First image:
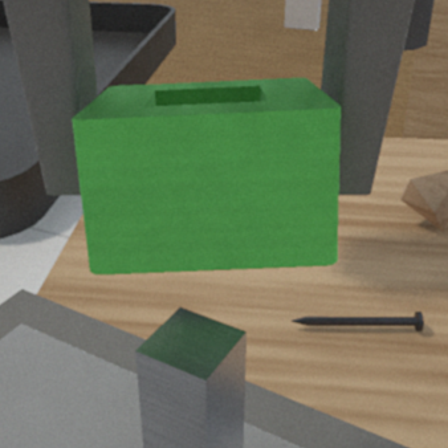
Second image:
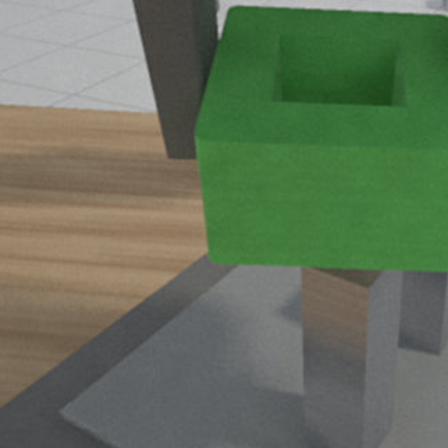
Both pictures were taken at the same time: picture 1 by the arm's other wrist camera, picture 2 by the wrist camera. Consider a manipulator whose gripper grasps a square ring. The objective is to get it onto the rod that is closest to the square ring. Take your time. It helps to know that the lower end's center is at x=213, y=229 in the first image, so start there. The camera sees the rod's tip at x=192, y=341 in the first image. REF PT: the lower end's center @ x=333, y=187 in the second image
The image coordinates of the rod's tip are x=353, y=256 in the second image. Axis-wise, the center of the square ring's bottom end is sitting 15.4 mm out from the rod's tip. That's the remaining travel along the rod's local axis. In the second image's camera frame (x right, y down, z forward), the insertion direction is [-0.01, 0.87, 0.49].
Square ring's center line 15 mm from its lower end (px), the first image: x=208, y=123
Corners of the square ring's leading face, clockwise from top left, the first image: x=120, y=202, x=305, y=194, x=339, y=266, x=87, y=276
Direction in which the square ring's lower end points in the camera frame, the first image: [0.05, 0.95, 0.32]
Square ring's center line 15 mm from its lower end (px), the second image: x=338, y=94
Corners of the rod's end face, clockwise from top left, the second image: x=300, y=264, x=339, y=228, x=404, y=249, x=368, y=288
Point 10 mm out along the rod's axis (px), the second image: x=354, y=200
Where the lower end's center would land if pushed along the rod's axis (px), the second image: x=332, y=278
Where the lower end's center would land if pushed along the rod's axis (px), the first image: x=213, y=316

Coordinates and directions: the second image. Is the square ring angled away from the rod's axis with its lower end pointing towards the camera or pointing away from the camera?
Away

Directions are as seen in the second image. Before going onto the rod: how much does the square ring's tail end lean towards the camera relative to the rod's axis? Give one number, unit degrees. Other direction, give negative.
+12

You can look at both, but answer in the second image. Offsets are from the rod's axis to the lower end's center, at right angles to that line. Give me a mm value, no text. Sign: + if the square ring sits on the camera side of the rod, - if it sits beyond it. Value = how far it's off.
6

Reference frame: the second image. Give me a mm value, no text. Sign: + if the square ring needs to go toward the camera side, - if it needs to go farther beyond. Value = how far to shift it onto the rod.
-6

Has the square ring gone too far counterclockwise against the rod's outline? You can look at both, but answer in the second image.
Yes

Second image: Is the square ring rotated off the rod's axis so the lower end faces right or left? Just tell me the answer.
Left

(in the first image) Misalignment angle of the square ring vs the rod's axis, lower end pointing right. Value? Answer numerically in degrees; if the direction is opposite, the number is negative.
+2
